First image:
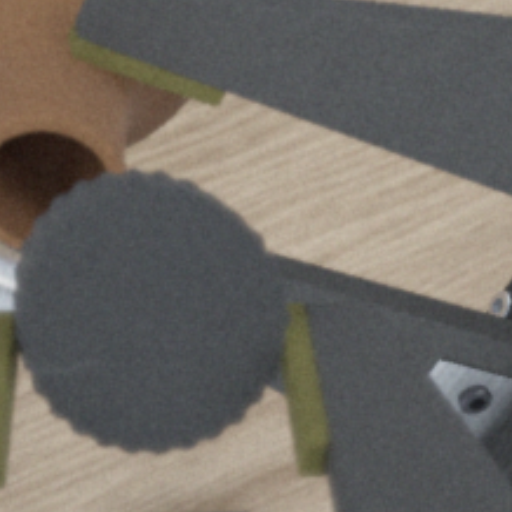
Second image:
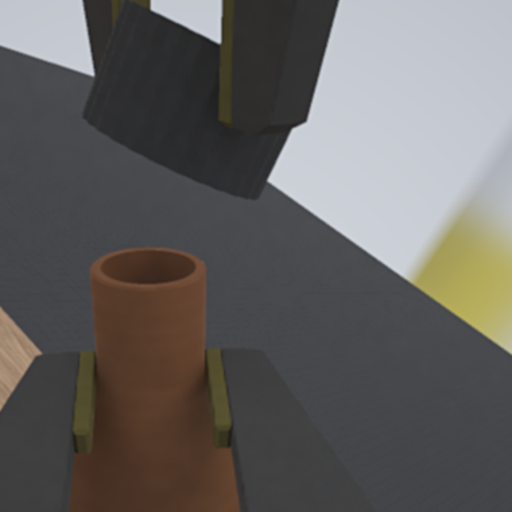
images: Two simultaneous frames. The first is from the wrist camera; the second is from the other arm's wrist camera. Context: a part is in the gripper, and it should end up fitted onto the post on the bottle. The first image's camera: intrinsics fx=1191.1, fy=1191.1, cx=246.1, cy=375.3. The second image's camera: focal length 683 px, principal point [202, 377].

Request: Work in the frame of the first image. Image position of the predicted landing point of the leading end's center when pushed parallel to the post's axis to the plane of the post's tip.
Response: [135, 195]
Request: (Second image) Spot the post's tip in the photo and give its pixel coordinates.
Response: [148, 266]
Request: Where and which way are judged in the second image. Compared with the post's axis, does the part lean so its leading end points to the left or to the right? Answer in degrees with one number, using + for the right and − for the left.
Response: -24
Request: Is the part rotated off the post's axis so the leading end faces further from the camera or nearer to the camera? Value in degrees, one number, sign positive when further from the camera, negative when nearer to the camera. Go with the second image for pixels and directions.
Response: -4
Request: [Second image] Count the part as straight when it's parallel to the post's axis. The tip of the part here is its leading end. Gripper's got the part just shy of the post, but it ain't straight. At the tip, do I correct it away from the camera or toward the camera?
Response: Away
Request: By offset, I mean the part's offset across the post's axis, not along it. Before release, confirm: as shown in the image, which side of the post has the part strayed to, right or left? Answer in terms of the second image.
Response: Right
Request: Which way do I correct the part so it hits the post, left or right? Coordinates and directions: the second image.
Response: left
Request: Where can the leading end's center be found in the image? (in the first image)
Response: [137, 292]
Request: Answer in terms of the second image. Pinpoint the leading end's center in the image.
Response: [172, 156]
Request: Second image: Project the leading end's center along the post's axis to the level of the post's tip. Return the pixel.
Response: [173, 289]
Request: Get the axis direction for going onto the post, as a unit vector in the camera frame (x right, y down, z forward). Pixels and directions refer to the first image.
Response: [-0.08, -0.65, 0.76]
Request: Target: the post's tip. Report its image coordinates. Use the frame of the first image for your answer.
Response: [45, 189]
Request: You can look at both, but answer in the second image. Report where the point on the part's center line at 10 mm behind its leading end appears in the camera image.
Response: [211, 64]
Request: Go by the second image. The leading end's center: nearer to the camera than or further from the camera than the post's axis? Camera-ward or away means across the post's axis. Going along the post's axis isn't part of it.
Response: nearer
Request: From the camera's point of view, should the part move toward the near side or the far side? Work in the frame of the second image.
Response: Toward the far side.
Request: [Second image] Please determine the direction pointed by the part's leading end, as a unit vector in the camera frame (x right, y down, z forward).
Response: [-0.42, 0.83, 0.37]
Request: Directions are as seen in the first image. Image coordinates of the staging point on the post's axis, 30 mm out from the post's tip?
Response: [27, 402]
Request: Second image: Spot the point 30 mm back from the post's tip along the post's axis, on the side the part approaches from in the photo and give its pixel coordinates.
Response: [141, 2]
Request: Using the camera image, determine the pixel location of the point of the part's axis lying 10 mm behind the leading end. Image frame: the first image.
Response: [153, 320]
